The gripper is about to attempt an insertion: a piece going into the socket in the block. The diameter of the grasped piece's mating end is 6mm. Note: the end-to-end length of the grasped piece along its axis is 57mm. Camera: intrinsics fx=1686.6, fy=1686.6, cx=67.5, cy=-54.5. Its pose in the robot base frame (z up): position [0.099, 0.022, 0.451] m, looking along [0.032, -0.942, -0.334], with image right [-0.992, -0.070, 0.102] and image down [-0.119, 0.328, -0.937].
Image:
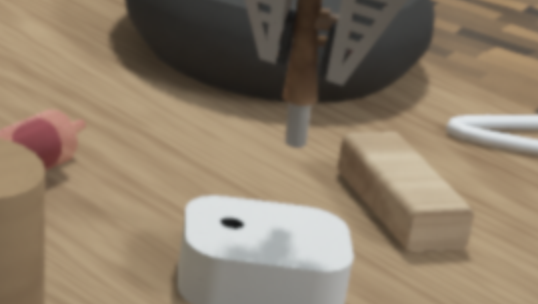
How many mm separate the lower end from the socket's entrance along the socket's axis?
21.3 mm
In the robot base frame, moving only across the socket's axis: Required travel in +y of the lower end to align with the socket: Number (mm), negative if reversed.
+9.0
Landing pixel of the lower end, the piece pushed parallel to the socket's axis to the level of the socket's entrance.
(284, 213)
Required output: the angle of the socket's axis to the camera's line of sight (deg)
62.0°
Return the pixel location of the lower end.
(295, 142)
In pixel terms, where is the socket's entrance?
(232, 223)
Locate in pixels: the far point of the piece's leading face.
(296, 137)
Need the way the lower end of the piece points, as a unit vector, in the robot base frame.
[-0.06, -0.05, -1.00]
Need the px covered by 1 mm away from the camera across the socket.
1.8
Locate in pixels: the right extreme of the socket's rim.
(244, 225)
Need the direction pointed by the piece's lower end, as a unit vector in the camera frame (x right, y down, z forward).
[-0.03, 0.92, 0.38]
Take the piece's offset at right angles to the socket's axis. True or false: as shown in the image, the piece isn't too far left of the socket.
True
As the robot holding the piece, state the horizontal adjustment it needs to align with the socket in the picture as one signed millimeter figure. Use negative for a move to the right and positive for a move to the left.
+13.2 mm
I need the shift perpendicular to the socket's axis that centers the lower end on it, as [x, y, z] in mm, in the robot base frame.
[14.2, 9.0, 0.0]
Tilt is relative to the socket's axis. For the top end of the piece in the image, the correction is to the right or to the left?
right
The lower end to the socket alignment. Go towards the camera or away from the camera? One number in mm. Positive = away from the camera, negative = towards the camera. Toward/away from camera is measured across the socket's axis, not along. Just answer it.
-10.5
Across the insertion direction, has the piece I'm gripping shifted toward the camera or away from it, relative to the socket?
It has shifted away from the camera.
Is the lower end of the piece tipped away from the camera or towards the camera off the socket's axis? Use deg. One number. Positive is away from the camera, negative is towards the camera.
+3.5
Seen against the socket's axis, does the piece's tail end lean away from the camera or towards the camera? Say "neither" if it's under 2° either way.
towards
